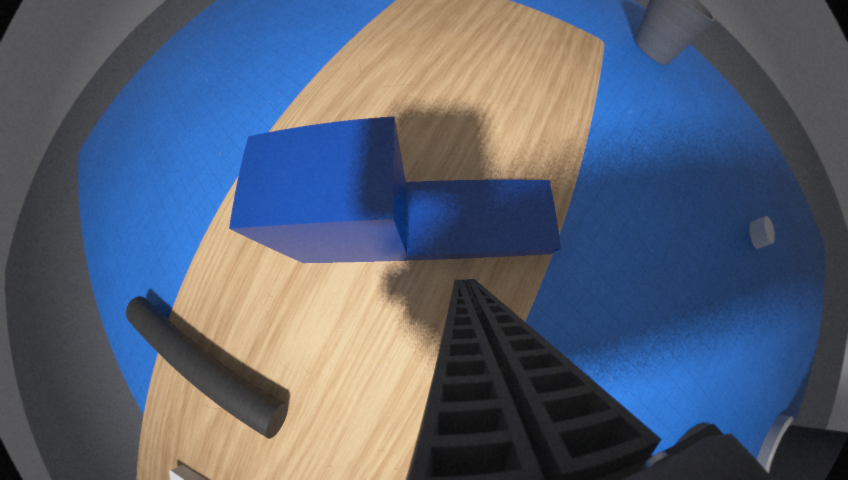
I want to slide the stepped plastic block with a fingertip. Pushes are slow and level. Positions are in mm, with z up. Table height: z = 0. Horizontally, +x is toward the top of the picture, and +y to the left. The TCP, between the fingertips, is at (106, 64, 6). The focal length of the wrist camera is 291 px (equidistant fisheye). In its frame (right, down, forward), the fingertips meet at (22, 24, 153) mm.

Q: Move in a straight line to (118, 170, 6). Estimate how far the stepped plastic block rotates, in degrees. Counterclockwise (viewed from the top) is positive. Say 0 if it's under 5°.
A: 0

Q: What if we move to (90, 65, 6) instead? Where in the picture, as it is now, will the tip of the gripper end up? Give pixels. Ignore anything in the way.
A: (462, 315)
